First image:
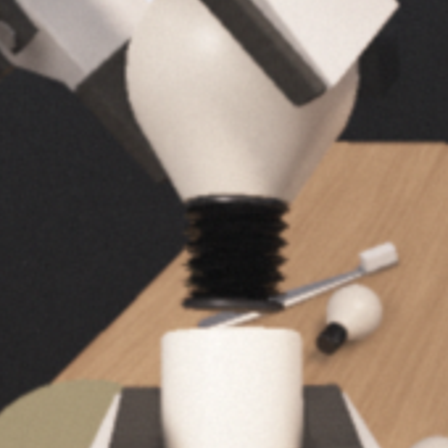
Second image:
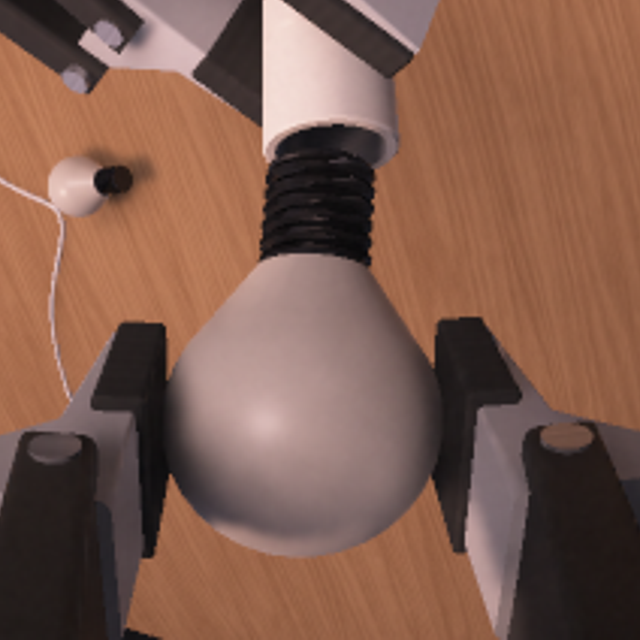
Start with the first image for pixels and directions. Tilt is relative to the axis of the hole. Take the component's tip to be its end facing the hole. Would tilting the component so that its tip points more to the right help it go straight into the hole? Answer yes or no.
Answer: yes

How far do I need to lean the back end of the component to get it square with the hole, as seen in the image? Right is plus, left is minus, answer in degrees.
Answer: -3°

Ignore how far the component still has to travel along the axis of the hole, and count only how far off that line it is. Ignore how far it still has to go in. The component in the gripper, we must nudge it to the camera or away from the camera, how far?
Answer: Away from the camera, 2 mm.

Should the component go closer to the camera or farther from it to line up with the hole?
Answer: Farther

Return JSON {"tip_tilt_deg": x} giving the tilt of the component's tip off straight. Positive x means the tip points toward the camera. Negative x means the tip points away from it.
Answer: {"tip_tilt_deg": -4}

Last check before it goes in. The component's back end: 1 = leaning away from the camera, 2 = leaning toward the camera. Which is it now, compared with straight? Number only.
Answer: 2
